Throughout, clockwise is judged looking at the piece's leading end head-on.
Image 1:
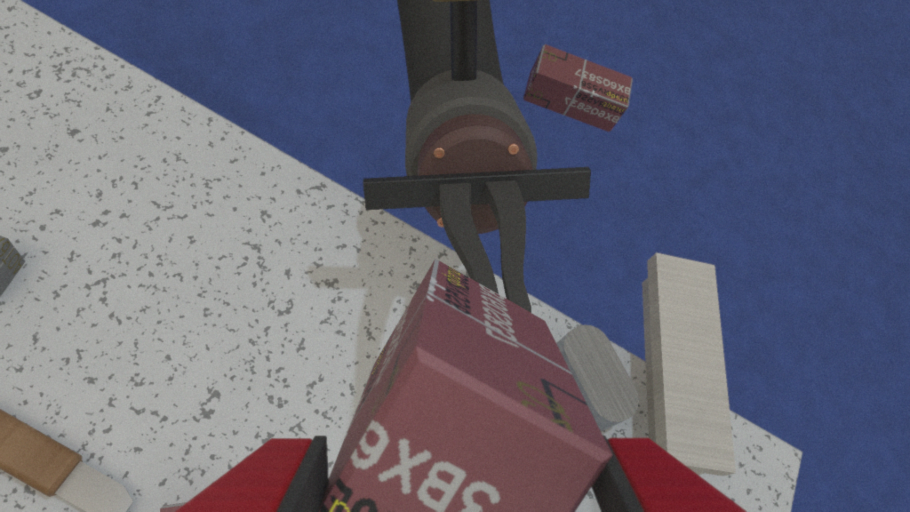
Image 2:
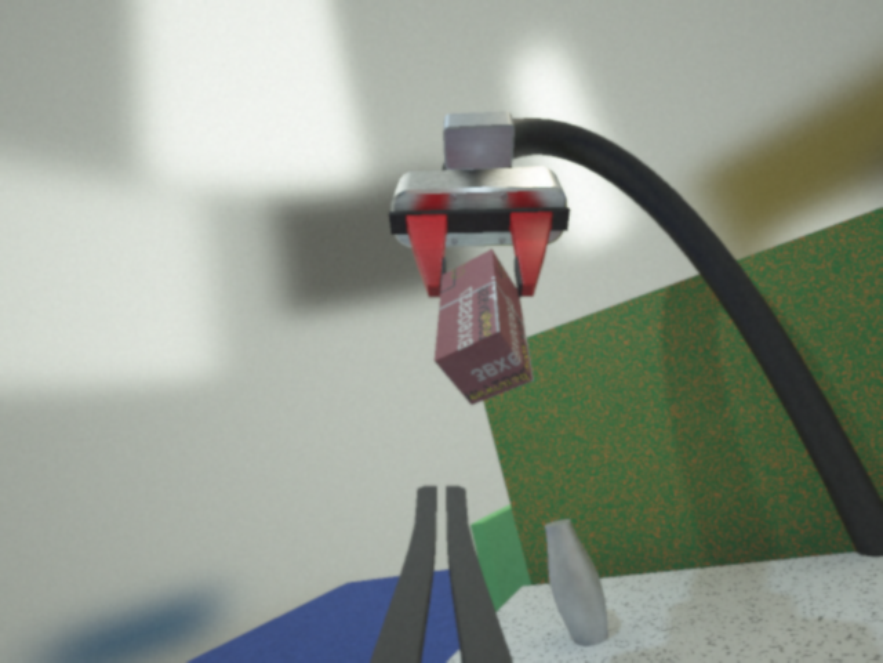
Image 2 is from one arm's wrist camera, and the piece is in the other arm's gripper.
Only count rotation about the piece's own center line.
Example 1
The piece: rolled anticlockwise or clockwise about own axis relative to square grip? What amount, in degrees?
Anticlockwise, 30 degrees
